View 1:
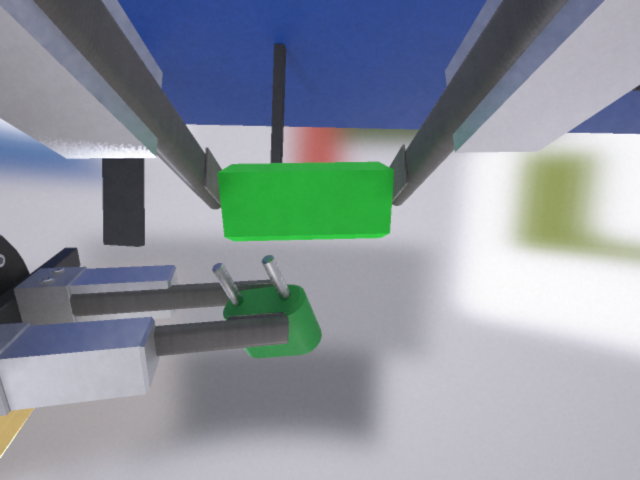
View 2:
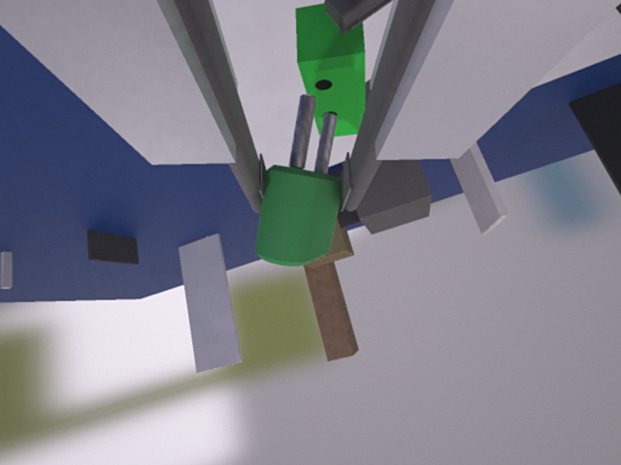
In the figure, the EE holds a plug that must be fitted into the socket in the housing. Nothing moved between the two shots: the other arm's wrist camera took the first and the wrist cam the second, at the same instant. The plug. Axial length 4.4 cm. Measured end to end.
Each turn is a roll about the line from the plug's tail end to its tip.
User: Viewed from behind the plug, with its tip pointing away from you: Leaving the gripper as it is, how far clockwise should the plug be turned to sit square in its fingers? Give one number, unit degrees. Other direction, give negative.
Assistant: 23.1
